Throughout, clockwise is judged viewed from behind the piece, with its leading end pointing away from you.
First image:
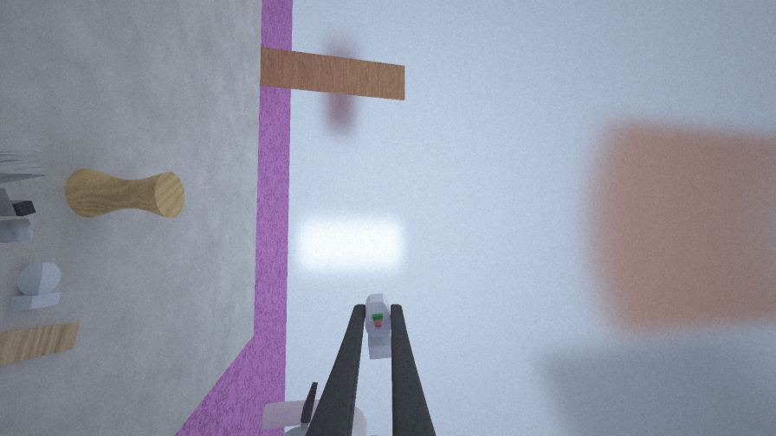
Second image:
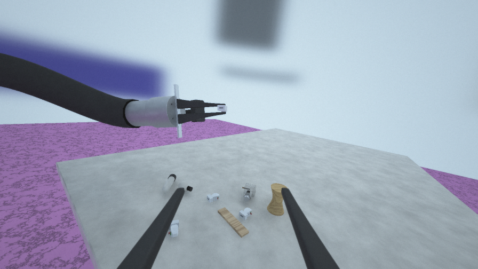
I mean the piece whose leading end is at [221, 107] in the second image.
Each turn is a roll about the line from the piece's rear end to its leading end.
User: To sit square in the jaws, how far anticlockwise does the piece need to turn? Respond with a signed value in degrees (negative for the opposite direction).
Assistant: -4.1
